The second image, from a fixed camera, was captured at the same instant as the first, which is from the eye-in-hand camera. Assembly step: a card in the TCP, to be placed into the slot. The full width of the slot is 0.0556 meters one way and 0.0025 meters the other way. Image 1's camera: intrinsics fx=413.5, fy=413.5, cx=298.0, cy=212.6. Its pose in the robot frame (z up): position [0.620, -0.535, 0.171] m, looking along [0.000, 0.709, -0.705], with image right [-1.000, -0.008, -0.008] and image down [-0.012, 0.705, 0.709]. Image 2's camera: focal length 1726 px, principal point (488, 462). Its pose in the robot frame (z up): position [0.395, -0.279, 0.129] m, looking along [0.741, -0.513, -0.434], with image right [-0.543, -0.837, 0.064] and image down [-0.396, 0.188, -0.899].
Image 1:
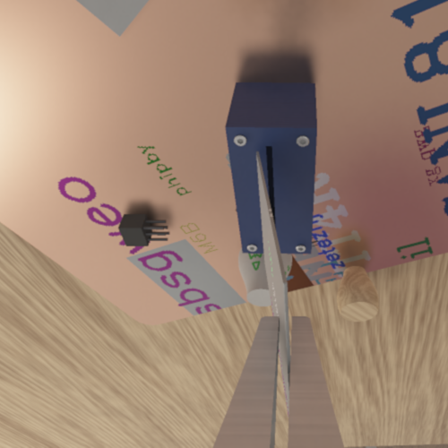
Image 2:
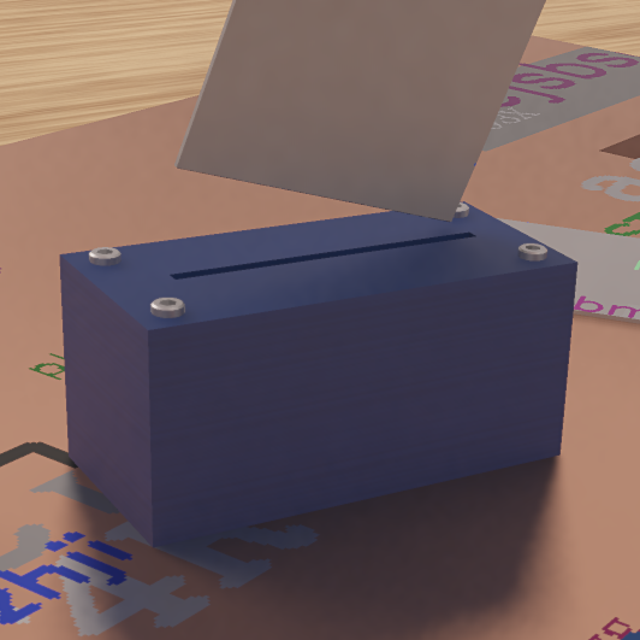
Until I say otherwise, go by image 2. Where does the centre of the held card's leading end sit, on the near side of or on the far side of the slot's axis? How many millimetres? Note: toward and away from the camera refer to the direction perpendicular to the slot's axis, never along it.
3 mm to the far side

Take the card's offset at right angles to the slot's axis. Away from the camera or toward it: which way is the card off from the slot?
away

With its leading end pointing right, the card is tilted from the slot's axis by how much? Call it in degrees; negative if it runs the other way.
-19

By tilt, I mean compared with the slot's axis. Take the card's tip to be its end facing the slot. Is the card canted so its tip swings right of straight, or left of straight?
Left
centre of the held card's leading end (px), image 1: (261, 210)
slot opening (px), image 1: (271, 196)
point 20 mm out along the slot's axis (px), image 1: (268, 229)
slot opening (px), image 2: (330, 254)
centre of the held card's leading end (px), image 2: (320, 196)
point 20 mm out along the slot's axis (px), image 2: (333, 134)
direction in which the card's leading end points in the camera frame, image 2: [-0.39, 0.84, 0.38]
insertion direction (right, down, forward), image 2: [-0.06, 0.90, 0.43]
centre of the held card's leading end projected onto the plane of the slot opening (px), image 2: (319, 247)
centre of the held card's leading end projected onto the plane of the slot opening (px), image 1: (263, 196)
